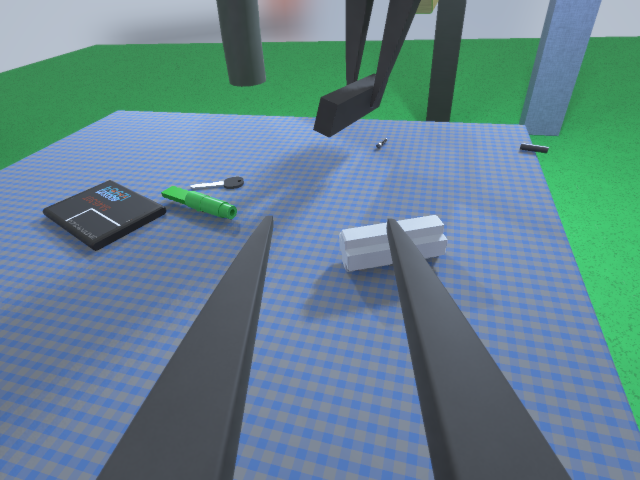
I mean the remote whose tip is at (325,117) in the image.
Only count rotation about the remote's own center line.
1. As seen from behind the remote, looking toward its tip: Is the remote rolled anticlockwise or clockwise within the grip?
anticlockwise
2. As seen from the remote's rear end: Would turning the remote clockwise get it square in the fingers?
yes
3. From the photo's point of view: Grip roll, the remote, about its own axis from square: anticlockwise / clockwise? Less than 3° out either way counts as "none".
clockwise
